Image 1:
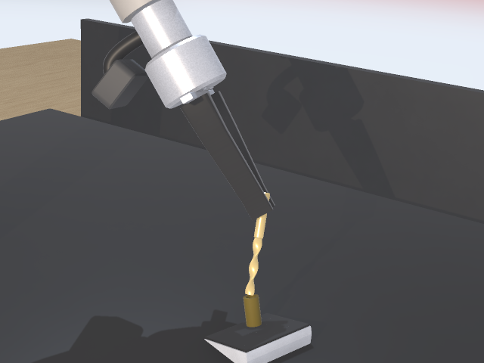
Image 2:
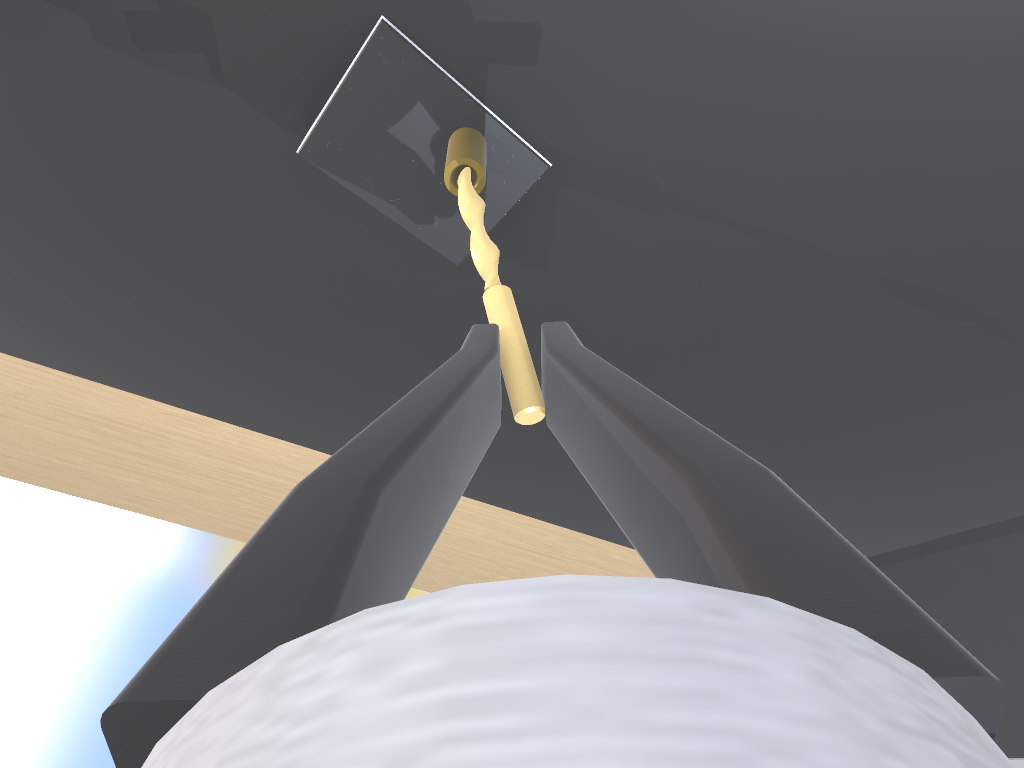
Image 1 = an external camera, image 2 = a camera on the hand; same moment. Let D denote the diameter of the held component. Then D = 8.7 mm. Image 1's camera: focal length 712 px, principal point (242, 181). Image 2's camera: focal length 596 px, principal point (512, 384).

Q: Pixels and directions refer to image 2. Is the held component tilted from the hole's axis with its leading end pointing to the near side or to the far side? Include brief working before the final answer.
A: Leading end at (464, 177)
50 mm back along its center line: (494, 286)
If it were straight, that would be at (457, 256)
The difference has a component of 31.0 px to the far side
At about 2.96 px/mm, that's 31.0 / 2.96 = 10.5 mm
Its tail end leans asin(10.5 / 50) = 12° that way, so its leading end points to the near side
Answer: Near side
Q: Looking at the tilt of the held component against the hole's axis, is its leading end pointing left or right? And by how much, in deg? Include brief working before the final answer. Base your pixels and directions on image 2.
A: Leading end at (464, 177)
50 mm back along its center line: (494, 286)
If it were straight, that would be at (457, 256)
The difference has a component of 40.6 px right
At about 3.48 px/mm, that's 40.6 / 3.48 = 11.7 mm
Its tail end leans asin(11.7 / 50) = 14° that way, so its leading end points left
Answer: Left, 14°
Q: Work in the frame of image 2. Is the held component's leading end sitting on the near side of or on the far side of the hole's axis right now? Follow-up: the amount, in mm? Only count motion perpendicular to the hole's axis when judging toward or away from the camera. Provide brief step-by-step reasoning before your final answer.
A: Image 2: leading end at (464, 177), hole at (464, 178)
Image 1: leading end at (249, 294), hole at (250, 296)
Let g be the gap along the axis, d the offset away from image 2's camera, and s the offset to the right in image 2
s ≈ -0.3 mm
In image 2 it looks -0.3 mm out along the axis: 0.42 g + 0.91 d = -0.3
In image 1 it looks 1.9 mm out along the axis: 0.96 g - 0.09 d + 0.28 s = 1.9
Solving: g = 2.0 mm, d = -1.2 mm
Answer: Near side, 1.2 mm
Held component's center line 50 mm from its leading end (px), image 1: (257, 241)
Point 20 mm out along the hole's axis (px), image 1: (248, 275)
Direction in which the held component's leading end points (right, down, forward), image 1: [-0.16, 0.99, -0.03]
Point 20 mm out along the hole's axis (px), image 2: (462, 206)
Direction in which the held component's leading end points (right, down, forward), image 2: [-0.22, -0.83, 0.52]
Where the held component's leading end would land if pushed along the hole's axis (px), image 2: (464, 174)
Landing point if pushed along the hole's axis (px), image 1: (249, 296)
